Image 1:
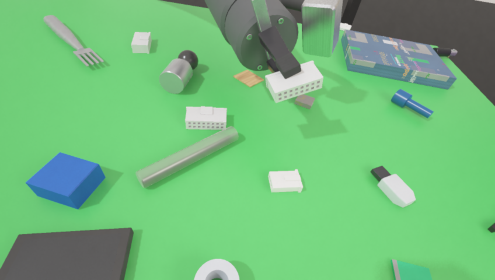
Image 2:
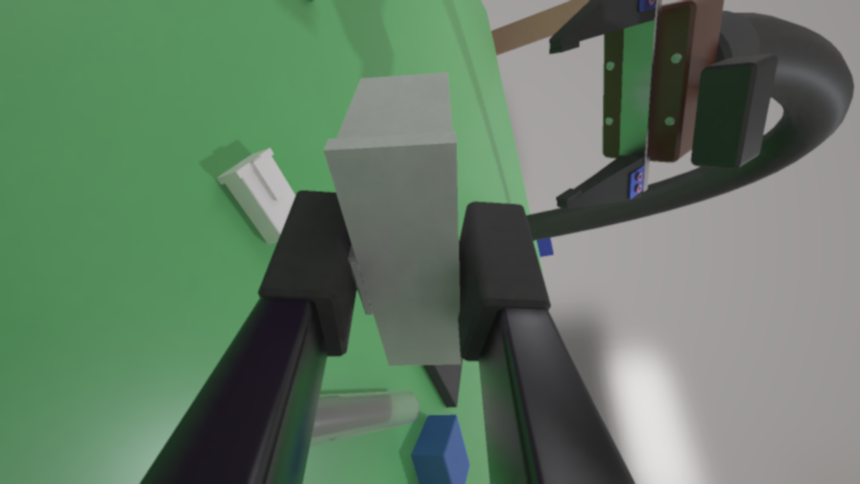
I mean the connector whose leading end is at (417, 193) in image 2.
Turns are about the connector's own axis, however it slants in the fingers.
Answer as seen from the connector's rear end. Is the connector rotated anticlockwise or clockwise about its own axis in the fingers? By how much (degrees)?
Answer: 9° anticlockwise

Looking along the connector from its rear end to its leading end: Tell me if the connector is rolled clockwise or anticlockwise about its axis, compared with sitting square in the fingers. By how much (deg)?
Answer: 9° anticlockwise
